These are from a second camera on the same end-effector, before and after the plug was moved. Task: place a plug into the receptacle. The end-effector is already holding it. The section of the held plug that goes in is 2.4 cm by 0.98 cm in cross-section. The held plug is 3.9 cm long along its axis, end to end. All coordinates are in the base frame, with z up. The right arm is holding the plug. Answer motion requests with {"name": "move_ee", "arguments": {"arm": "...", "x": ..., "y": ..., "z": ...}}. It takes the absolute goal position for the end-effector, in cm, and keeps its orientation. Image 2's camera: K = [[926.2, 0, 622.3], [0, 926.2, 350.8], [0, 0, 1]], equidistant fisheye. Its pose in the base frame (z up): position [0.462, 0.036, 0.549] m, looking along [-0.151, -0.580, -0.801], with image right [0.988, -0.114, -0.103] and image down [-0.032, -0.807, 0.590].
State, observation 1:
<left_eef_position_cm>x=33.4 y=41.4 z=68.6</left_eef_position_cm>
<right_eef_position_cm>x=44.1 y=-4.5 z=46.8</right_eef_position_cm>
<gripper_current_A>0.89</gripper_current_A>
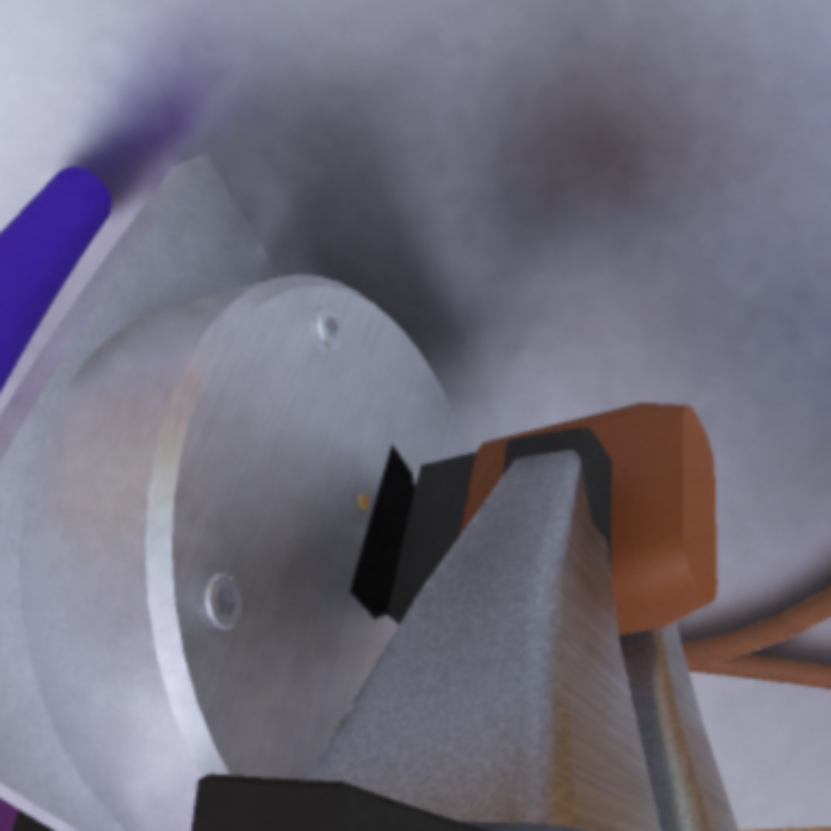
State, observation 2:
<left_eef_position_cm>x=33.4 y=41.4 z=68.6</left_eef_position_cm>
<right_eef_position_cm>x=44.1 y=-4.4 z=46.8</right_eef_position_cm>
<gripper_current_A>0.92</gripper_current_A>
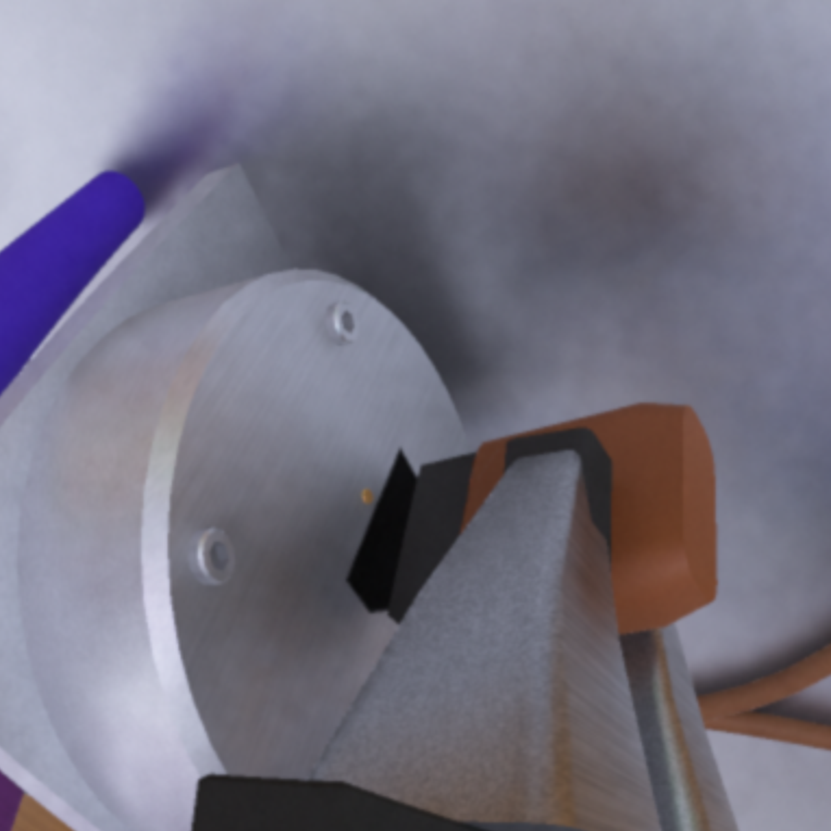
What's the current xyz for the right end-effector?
x=44.1 y=-4.4 z=46.8
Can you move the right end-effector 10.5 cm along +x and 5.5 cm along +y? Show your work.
Now at x=44.1 y=-4.4 z=46.8
Move by x=10.5 y=5.5 z=0.0
x: 44.1 + 10.5 = 54.6
y: -4.4 + 5.5 = 1.1
z: 46.8 + 0.0 = 46.8
=> {"name": "move_ee", "arguments": {"arm": "right", "x": 54.6, "y": 1.1, "z": 46.8}}
